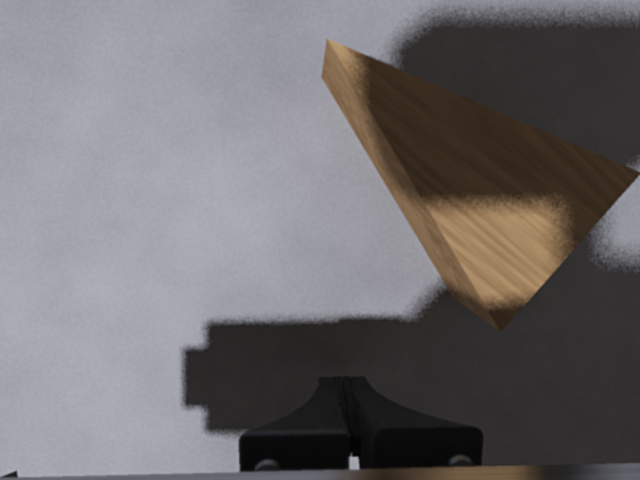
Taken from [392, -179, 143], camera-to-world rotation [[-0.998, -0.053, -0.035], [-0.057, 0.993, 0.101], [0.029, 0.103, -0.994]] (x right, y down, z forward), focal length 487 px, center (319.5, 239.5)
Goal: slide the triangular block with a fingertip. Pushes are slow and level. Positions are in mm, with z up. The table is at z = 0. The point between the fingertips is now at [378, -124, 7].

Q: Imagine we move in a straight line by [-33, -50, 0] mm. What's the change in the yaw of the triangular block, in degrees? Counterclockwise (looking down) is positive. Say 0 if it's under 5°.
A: 39
